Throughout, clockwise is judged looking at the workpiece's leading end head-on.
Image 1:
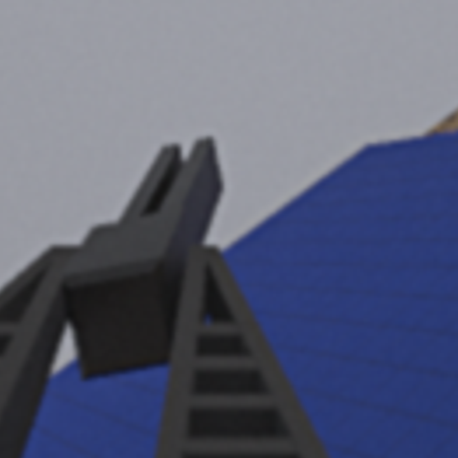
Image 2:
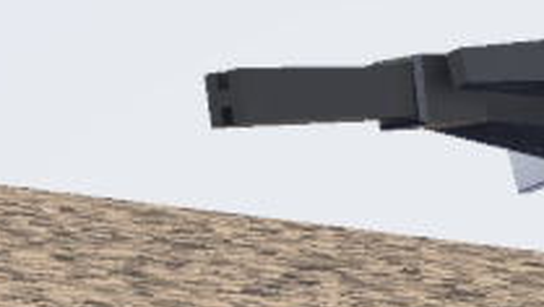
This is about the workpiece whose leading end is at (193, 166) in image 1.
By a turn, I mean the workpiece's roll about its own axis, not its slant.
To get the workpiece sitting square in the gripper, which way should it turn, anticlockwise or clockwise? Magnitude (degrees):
12 deg anticlockwise
